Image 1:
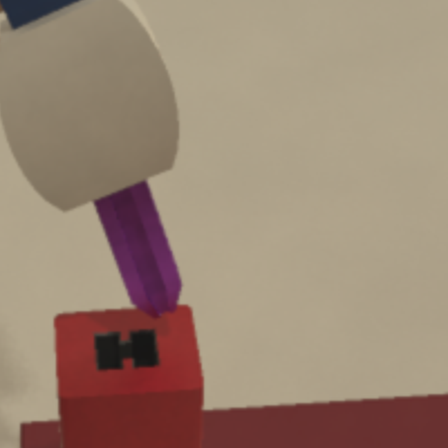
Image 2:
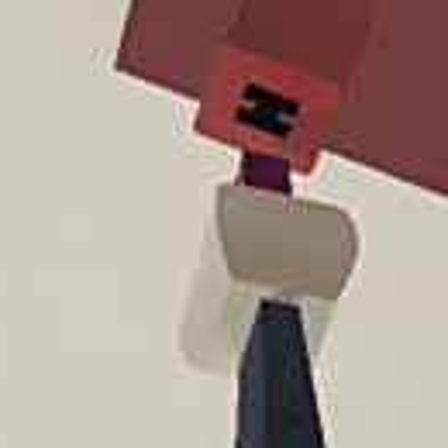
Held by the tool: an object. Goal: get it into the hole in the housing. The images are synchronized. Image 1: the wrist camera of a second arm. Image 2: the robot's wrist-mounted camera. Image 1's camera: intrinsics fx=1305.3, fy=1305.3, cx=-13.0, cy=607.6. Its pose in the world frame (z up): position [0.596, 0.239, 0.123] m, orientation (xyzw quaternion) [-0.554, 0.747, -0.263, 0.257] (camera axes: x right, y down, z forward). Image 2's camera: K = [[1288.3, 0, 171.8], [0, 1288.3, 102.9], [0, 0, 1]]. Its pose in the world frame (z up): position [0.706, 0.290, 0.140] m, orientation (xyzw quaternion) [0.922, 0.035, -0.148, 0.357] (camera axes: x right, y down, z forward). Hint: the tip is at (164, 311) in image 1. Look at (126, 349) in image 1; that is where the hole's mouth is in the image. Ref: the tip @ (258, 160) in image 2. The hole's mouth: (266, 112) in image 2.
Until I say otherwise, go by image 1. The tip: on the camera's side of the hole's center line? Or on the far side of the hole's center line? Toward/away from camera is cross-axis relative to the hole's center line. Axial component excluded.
Far side

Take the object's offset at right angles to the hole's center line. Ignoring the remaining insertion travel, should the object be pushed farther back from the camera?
No.

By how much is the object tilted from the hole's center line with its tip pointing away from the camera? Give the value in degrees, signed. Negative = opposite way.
-11

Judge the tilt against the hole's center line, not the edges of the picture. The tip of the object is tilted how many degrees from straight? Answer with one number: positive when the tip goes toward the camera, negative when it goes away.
+11°

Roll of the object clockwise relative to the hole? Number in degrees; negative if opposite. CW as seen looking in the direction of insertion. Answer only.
-3

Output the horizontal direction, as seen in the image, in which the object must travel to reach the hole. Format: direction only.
left

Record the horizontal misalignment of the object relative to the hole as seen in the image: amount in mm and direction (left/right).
3.3 mm right
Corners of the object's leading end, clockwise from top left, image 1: (152, 310), (173, 302), (175, 311), (154, 319)
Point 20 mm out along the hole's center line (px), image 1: (122, 132)
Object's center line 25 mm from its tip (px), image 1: (58, 20)
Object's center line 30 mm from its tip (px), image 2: (270, 372)
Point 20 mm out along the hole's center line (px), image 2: (206, 272)
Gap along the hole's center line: 3.0 mm
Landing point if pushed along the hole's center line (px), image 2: (266, 139)
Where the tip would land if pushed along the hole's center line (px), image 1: (164, 340)

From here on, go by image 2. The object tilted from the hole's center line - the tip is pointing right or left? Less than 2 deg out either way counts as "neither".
Left

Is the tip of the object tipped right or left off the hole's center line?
Left
